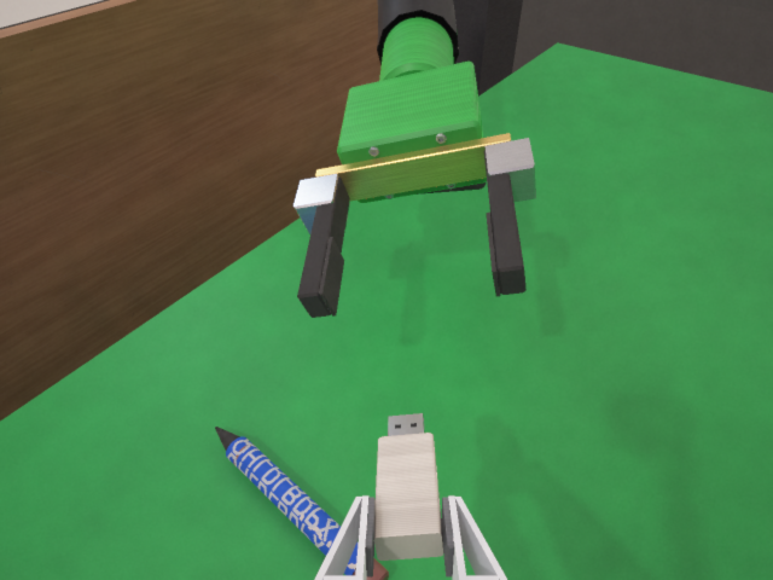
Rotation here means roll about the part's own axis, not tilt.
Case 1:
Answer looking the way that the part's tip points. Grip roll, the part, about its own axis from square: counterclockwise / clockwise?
counterclockwise

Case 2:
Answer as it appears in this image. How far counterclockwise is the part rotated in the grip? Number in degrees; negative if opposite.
+7

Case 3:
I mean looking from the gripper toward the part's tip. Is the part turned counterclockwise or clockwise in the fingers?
counterclockwise
